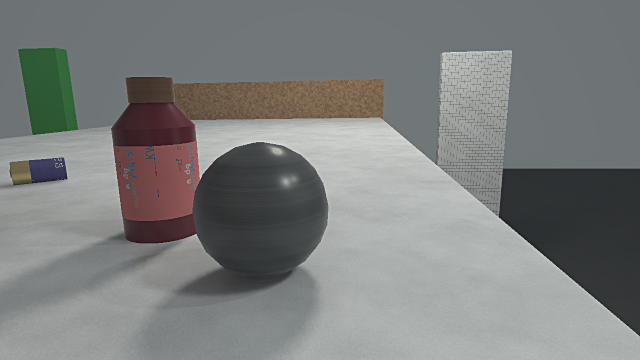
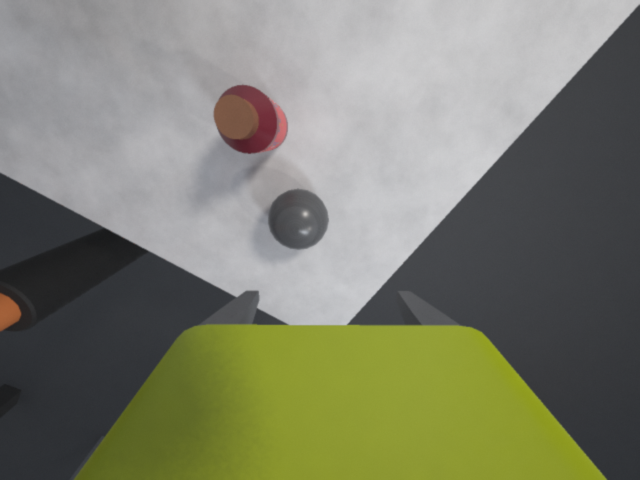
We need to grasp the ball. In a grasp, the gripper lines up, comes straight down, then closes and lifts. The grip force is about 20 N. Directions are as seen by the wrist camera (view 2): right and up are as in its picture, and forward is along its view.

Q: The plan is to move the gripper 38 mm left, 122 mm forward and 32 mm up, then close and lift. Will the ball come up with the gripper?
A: No.
